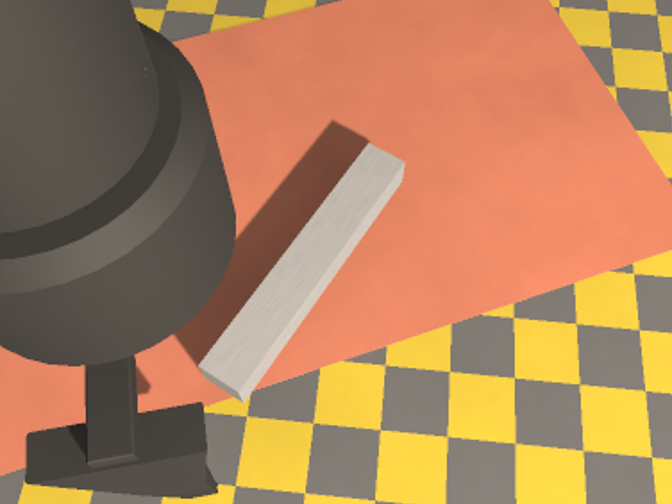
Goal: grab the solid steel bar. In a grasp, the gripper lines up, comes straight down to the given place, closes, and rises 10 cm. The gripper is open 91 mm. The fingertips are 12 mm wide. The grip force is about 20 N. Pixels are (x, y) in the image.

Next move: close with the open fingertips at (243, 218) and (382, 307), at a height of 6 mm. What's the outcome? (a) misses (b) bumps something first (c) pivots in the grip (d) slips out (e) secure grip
e
